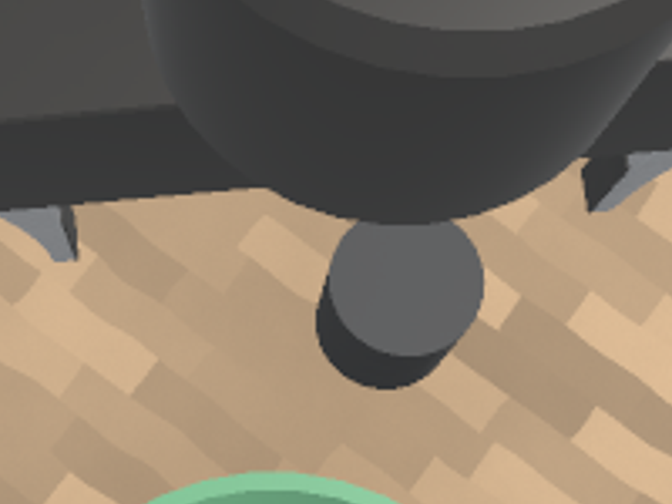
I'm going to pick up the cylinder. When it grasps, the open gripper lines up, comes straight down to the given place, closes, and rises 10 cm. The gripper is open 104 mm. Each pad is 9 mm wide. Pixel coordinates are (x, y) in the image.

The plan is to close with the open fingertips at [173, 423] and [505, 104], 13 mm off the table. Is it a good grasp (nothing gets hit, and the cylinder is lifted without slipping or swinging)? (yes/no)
no
